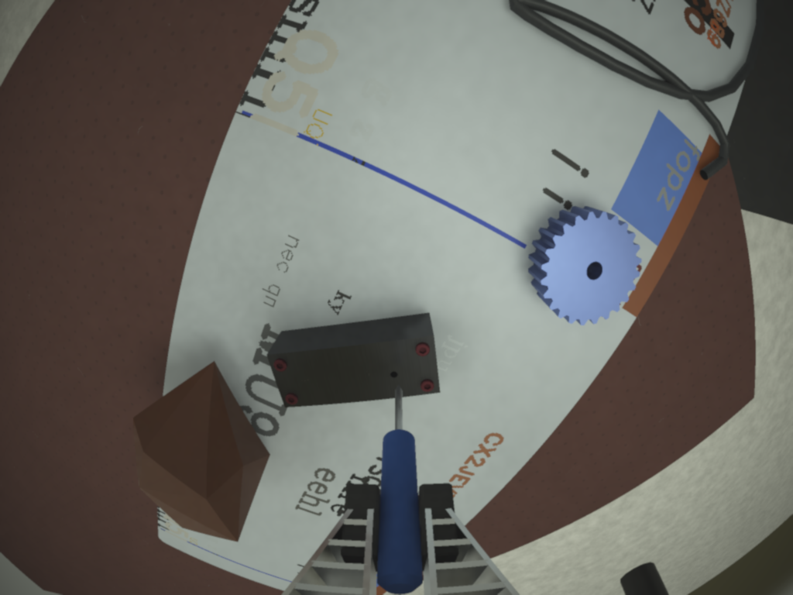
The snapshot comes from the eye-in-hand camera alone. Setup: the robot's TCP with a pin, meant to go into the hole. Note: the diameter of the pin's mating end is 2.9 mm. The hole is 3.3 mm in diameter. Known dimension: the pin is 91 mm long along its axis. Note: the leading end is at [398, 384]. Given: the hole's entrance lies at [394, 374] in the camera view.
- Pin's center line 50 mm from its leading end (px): [399, 472]
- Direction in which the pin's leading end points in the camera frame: [-0.01, -0.35, 0.94]
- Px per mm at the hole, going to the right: 2.3
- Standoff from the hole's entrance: 8 mm
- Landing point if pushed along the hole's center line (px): [398, 374]
